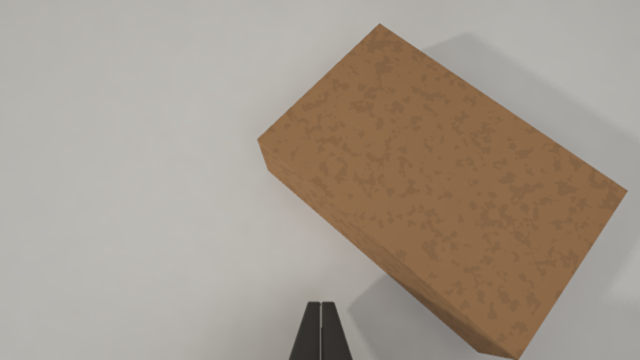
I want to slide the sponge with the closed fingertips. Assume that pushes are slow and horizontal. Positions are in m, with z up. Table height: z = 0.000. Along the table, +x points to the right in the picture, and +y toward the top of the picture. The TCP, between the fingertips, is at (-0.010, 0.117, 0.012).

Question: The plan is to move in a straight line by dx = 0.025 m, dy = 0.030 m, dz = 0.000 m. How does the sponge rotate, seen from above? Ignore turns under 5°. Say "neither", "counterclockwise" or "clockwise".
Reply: neither
